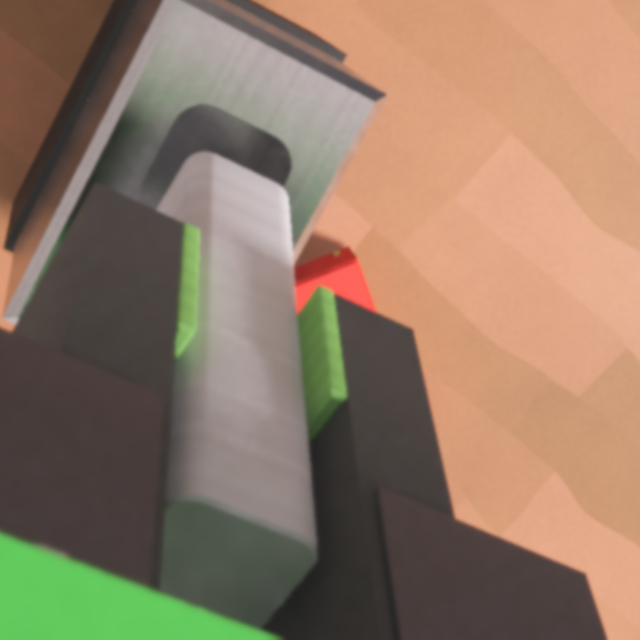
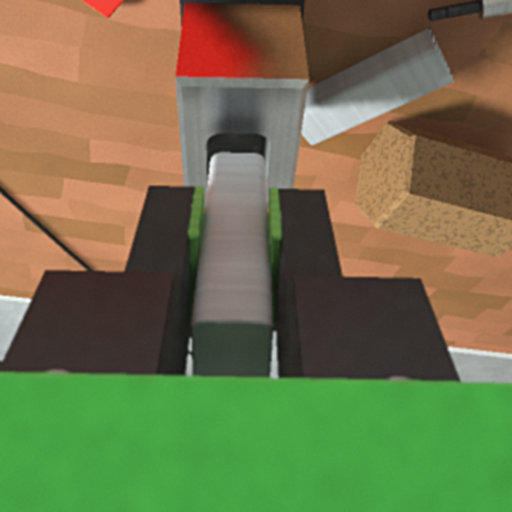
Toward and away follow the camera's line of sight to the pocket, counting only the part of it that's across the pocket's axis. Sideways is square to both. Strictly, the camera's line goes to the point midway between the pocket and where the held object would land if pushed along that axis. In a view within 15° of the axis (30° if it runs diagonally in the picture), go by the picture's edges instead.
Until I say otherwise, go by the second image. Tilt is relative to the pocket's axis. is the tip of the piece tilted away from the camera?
yes

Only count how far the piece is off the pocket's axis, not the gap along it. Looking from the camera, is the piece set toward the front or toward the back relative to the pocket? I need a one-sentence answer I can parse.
It is set toward the front.
